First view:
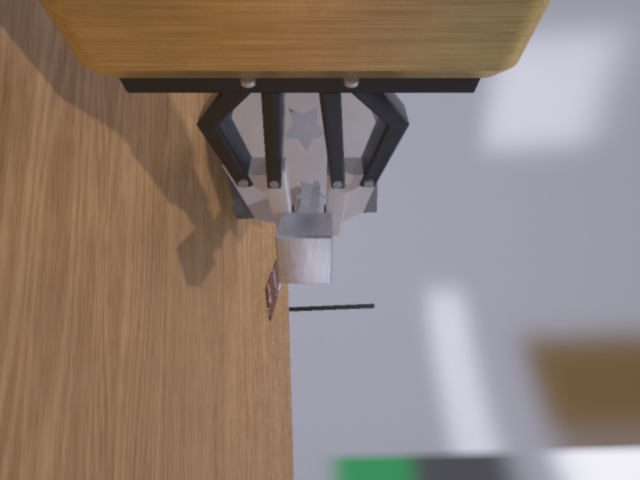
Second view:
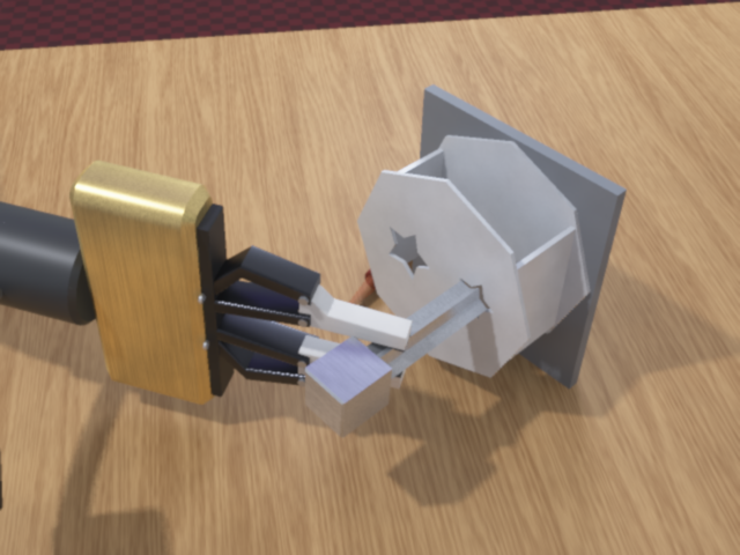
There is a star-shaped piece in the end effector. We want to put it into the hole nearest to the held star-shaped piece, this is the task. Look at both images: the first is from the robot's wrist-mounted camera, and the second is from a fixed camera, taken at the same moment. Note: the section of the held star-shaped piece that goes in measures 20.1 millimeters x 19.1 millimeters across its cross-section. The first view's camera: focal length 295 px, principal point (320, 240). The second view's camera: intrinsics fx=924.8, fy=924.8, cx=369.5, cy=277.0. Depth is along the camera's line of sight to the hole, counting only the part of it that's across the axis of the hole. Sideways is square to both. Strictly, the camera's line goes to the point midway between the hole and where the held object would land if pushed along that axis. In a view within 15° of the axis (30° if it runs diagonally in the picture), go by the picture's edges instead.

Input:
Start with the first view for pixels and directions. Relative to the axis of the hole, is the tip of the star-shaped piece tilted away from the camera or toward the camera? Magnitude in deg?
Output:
0°
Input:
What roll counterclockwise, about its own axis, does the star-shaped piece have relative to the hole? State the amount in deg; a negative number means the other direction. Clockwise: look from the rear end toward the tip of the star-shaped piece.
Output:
-3
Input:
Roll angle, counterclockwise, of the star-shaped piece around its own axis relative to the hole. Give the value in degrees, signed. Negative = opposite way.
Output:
-3
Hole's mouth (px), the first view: (309, 193)
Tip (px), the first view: (312, 195)
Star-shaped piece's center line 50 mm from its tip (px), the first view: (309, 219)
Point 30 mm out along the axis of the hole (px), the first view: (307, 206)
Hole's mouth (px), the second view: (473, 299)
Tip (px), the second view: (471, 297)
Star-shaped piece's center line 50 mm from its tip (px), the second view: (403, 346)
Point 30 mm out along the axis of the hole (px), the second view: (433, 326)
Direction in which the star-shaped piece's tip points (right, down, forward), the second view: [0.72, -0.47, 0.51]
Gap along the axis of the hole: 2.4 mm
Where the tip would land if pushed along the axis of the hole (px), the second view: (474, 295)
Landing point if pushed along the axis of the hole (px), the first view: (312, 194)
